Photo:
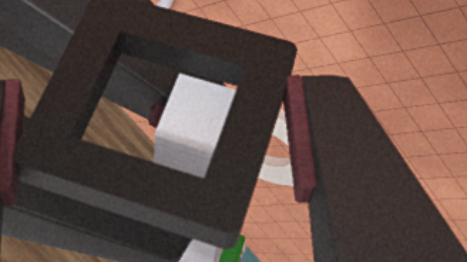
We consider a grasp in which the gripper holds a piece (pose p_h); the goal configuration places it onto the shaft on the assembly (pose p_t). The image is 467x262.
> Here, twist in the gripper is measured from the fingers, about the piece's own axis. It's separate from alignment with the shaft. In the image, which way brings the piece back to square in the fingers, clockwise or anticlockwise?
anticlockwise
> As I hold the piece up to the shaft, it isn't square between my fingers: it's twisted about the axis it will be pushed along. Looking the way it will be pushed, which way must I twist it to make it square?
Counterclockwise
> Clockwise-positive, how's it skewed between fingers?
+20°
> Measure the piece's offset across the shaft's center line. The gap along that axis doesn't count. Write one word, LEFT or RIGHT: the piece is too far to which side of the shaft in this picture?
LEFT
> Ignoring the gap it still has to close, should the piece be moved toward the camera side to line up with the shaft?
No
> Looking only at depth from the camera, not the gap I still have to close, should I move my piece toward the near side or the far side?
Toward the far side.
